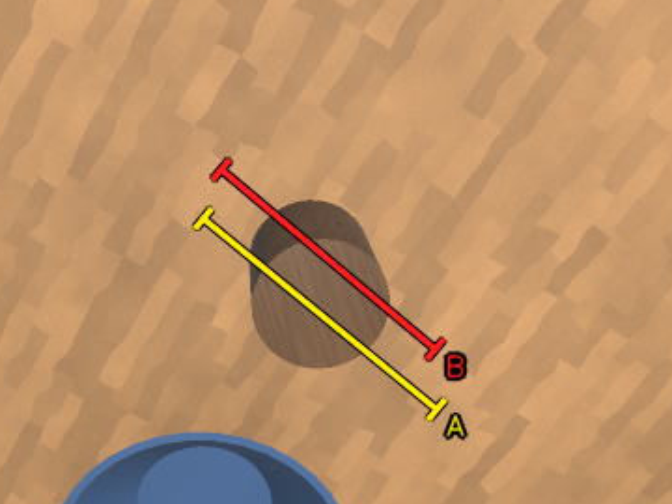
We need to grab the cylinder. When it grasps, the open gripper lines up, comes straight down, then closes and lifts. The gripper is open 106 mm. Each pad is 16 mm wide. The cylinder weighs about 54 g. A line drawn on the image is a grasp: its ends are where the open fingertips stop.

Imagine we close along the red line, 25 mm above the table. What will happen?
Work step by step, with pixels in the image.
Open fingertips: (221, 169) and (435, 349)
Way in: clear.
The fingers overlap it by 27 mm from their tips.
Width at the pads: 46 mm
Once gripped, the pads press on it about 5° from head-on.
Weight: about 54 g
Center of mass: (314, 280), 9 mm horizontally from the middle of where it's gripped
The pads can hold that.
Answer: It's held firmly, and lifts cleanly.
